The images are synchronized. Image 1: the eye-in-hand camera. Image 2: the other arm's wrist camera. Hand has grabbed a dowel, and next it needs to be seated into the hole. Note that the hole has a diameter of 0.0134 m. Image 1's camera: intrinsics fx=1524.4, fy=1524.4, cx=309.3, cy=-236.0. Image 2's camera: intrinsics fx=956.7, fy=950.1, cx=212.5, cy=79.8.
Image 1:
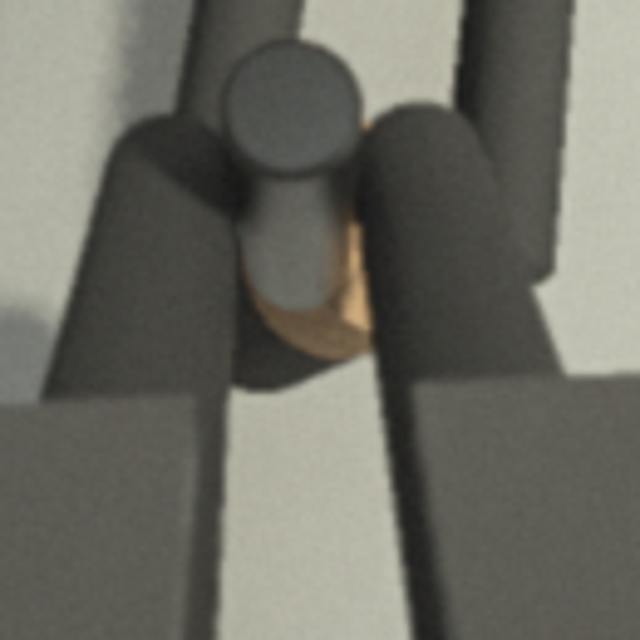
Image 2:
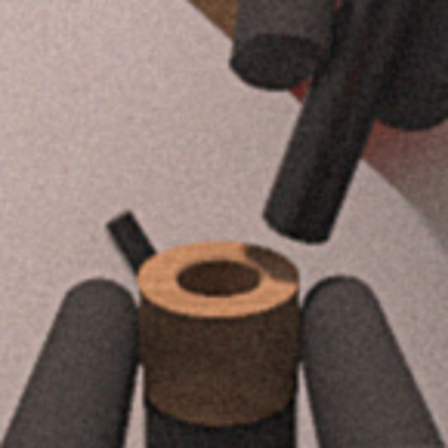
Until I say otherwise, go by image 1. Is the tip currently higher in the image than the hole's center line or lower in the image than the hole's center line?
Lower
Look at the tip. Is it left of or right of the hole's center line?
Left
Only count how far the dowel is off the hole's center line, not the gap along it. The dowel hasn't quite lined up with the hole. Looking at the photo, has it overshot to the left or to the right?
It has overshot to the left.
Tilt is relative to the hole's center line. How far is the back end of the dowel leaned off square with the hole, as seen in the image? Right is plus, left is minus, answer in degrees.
-20°
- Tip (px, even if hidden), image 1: [297, 256]
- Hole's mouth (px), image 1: [387, 223]
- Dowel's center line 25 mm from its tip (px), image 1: [295, 205]
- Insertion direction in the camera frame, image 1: [-0.34, 0.48, 0.81]
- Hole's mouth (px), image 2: [219, 275]
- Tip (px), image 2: [293, 230]
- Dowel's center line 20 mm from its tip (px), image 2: [336, 117]
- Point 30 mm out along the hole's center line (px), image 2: [216, 91]
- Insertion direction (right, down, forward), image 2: [0.01, 0.96, 0.27]
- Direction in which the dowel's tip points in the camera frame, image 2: [-0.32, 0.93, 0.20]
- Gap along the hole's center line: 4.2 mm
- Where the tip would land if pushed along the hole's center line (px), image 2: [293, 254]
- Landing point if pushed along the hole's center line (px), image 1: [285, 264]
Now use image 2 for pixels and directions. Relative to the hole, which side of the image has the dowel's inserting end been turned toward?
Left
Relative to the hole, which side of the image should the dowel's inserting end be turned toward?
Right
